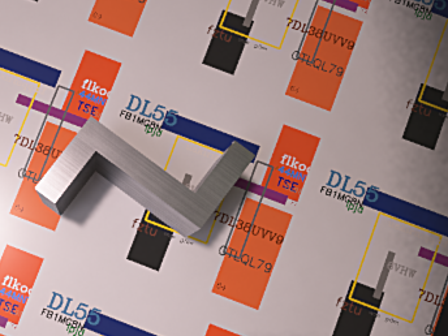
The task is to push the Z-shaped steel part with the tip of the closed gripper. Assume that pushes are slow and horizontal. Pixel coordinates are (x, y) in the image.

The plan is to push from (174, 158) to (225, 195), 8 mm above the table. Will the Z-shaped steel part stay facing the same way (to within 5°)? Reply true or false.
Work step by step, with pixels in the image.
In the image, it goes mostly right.
The center of mass is at (141, 181). Projected to the push's height, it's at (139, 185).
The push's line passes above the center of mass.
Pushing right, above the center of mass, turns it clockwise.
Answer: false
